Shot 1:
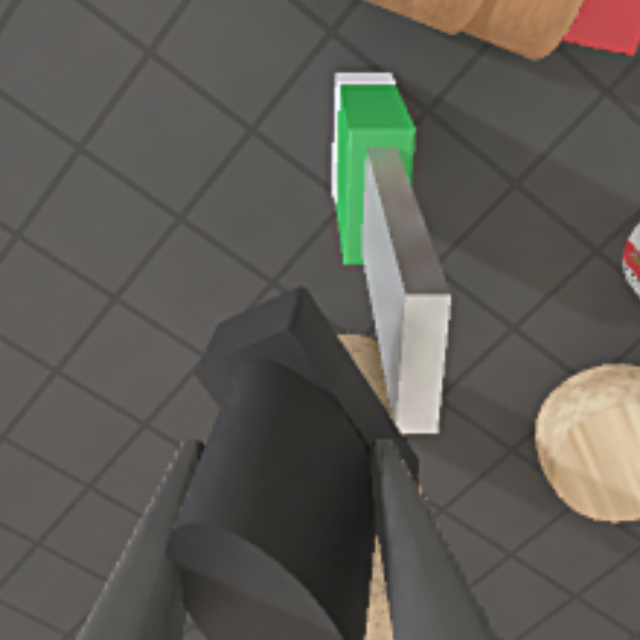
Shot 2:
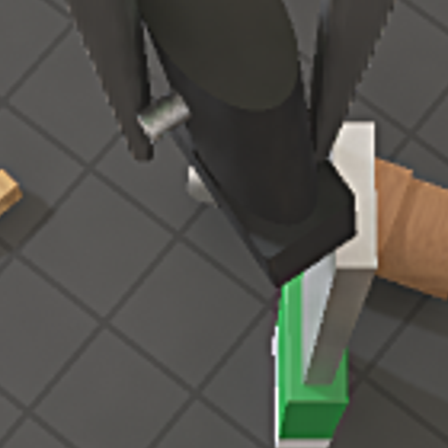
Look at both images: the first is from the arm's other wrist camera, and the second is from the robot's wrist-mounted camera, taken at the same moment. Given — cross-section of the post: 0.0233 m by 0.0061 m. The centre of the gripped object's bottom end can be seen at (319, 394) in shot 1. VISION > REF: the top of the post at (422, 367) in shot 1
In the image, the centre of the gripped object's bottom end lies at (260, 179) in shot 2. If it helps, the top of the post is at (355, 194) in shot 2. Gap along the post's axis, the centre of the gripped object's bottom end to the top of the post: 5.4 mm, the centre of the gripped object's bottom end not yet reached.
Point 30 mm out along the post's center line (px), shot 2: (390, 64)
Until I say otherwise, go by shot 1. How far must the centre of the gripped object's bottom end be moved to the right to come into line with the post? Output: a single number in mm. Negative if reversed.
14
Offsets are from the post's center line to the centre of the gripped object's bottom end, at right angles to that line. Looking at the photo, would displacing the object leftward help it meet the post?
No
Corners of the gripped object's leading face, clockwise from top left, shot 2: (164, 127), (244, 72), (360, 234), (276, 291)
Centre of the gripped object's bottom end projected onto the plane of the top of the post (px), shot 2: (258, 198)
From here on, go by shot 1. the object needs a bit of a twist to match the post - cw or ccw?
cw
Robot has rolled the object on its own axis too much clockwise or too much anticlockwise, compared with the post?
anticlockwise
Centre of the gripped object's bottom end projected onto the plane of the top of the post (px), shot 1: (318, 371)
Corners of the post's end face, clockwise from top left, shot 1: (405, 294), (451, 294), (437, 433), (395, 433)
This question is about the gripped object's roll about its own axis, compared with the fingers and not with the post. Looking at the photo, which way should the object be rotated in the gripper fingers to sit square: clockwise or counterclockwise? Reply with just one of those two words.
clockwise
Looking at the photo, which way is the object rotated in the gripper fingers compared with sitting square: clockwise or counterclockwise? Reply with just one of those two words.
counterclockwise
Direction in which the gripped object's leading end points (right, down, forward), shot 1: [0.18, -0.44, 0.88]
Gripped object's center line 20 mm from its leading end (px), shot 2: (236, 98)
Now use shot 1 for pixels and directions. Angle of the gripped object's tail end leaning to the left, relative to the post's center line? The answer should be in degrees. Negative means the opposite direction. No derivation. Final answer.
10.2
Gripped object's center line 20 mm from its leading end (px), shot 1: (294, 501)
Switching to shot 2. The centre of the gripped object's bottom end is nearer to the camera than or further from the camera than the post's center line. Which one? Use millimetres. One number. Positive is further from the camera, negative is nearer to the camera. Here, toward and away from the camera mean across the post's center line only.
-3
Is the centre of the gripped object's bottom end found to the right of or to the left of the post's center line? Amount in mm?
14 mm left
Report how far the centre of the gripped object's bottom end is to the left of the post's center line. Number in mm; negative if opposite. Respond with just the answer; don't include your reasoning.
14
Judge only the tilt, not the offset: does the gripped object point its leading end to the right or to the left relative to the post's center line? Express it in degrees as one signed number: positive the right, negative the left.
9.9
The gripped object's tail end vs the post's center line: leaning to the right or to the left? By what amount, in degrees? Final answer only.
9.9° left
